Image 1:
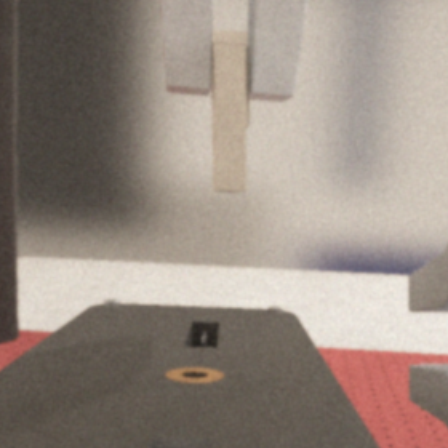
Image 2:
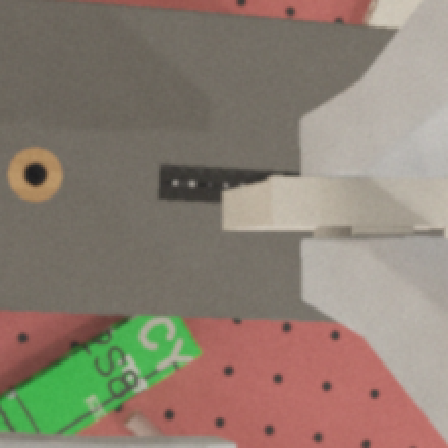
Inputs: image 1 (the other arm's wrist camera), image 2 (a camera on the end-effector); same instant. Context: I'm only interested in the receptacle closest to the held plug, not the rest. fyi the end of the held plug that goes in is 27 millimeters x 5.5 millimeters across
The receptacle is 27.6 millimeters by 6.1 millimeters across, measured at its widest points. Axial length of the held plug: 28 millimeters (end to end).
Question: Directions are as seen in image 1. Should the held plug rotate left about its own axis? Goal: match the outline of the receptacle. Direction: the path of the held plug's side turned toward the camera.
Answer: Yes
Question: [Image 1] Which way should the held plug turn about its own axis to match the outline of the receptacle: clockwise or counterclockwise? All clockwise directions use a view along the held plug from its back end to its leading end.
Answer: Clockwise
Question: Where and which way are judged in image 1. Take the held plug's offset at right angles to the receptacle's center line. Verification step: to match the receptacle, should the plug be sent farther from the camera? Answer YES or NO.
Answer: NO
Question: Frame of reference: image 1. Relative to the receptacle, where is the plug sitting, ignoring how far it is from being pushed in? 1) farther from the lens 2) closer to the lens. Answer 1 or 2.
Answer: 1
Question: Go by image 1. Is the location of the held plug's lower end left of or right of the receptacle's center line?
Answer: Right
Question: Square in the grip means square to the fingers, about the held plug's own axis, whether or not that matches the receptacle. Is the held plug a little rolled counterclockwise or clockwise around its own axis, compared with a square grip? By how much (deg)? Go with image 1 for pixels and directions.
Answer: 1° clockwise
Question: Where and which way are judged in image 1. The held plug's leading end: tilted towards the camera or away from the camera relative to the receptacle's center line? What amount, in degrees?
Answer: 1° away
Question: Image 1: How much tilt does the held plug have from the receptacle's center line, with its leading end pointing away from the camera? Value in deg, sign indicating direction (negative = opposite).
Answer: 1
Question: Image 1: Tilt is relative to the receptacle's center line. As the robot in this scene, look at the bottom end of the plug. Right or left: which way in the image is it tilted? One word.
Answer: right
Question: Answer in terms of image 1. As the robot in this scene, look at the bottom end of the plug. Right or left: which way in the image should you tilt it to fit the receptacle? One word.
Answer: left
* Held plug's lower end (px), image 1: (228, 192)
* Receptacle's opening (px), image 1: (203, 333)
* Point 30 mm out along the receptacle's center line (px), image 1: (207, 185)
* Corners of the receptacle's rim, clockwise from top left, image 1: (192, 321), (219, 322), (217, 347), (184, 346)
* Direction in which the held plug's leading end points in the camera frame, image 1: [-0.01, 0.98, 0.21]
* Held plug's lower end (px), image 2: (311, 211)
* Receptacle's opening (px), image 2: (237, 186)
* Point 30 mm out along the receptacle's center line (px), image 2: (295, 182)
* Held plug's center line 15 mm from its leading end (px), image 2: (347, 206)
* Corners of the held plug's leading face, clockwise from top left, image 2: (221, 192), (398, 193), (398, 230), (222, 230)
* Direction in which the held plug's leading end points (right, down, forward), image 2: [-0.16, 0.05, 0.99]
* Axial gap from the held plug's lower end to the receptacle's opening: 0.0289 m
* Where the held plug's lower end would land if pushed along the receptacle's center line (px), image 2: (253, 211)
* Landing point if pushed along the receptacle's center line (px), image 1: (223, 331)
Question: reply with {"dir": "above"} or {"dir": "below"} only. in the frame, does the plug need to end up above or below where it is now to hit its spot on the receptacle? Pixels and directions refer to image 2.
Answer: {"dir": "above"}
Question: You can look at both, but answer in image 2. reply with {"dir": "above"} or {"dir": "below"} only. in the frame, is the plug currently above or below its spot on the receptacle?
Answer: {"dir": "below"}
